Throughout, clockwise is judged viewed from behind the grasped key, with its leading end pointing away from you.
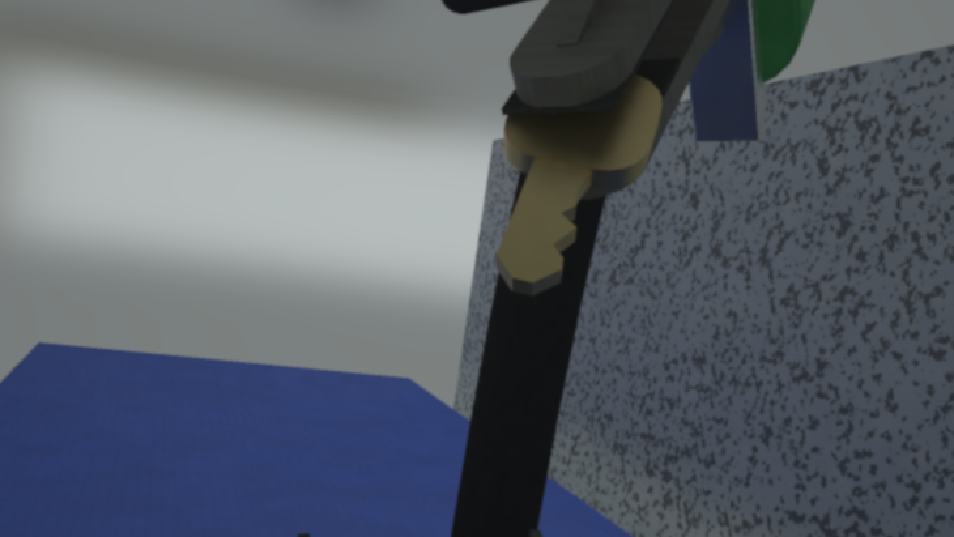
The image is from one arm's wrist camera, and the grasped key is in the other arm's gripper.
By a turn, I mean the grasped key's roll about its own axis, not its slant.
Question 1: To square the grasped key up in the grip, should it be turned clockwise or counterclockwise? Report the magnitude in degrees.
clockwise, 18°
